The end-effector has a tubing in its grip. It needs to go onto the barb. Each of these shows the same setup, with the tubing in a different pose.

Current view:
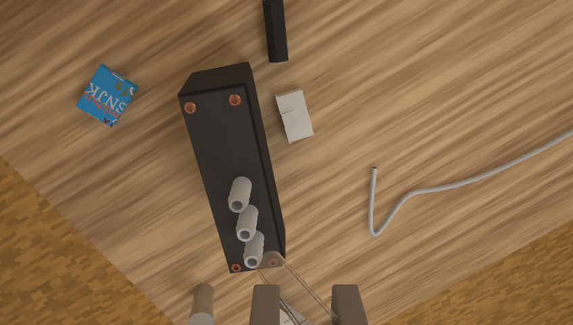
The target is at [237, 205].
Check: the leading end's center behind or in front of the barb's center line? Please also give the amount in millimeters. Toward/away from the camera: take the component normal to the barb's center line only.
behind, 17.8 mm
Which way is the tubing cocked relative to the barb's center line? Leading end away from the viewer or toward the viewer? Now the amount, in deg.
away, 10 degrees
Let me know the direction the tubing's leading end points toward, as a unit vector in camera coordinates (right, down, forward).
[-0.47, -0.28, 0.84]

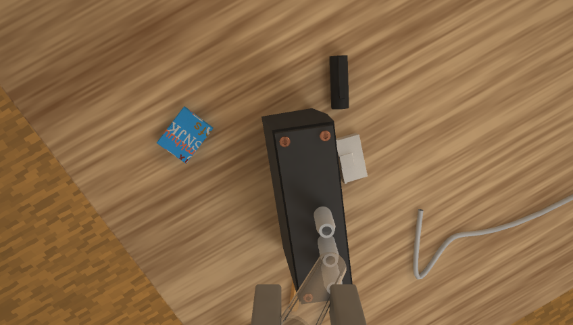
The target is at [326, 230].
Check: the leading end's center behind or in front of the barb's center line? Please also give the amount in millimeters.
behind, 5.2 mm
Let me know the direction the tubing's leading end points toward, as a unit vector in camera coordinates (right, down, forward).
[0.39, -0.24, 0.89]

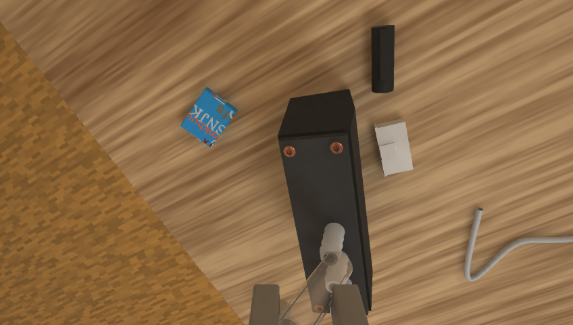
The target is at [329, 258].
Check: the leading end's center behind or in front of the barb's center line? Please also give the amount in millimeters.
behind, 0.6 mm
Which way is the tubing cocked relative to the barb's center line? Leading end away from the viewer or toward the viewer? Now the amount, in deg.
away, 6 degrees
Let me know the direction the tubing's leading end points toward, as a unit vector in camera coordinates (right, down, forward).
[0.48, -0.27, 0.83]

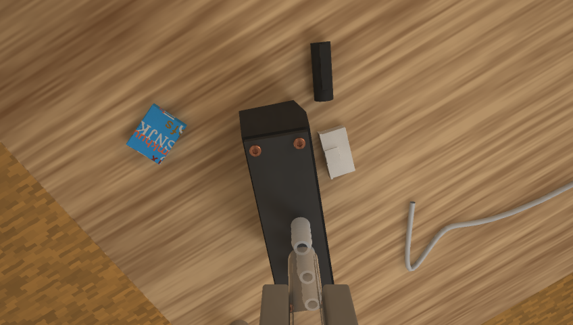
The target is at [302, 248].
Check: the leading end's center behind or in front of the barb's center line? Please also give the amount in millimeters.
0.0 mm
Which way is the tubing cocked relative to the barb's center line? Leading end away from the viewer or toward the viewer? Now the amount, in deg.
0 degrees
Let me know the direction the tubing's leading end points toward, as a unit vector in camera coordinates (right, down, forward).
[0.00, -0.34, 0.94]

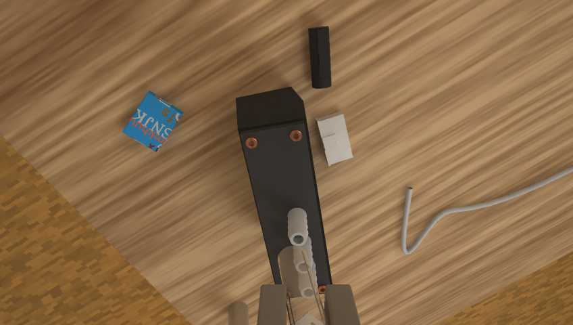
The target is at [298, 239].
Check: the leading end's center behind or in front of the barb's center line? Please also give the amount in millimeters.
behind, 0.5 mm
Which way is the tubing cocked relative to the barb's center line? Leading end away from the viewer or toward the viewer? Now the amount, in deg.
away, 1 degree
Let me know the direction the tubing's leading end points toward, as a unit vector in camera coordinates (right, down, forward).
[-0.14, -0.38, 0.91]

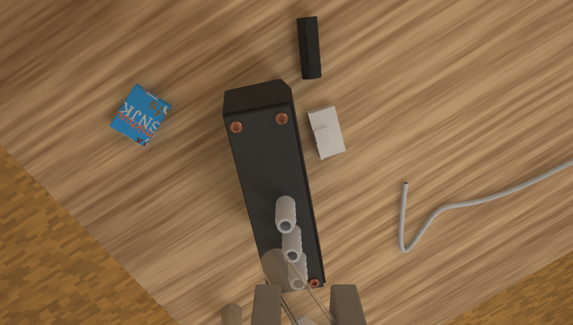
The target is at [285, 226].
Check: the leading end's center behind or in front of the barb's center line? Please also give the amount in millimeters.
behind, 12.8 mm
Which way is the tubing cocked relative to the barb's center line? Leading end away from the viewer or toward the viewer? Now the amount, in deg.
away, 1 degree
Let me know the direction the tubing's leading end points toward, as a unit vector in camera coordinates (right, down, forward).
[-0.40, -0.33, 0.85]

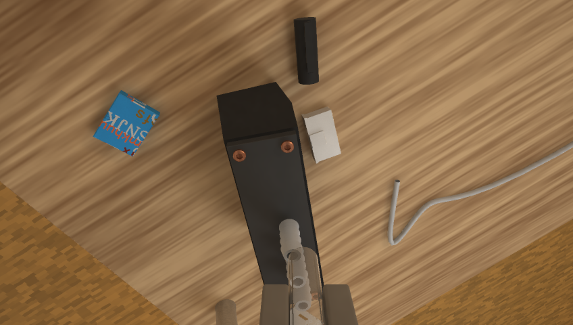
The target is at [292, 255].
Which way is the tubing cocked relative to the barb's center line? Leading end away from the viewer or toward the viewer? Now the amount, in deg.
away, 9 degrees
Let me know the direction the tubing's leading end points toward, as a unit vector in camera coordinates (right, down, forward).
[0.00, -0.34, 0.94]

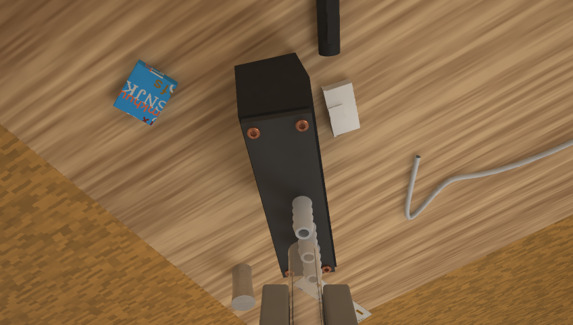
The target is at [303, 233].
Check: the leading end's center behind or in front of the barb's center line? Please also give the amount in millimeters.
behind, 1.7 mm
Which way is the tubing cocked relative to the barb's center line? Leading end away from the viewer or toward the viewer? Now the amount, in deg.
away, 3 degrees
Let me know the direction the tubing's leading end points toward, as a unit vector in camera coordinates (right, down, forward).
[0.00, -0.52, 0.85]
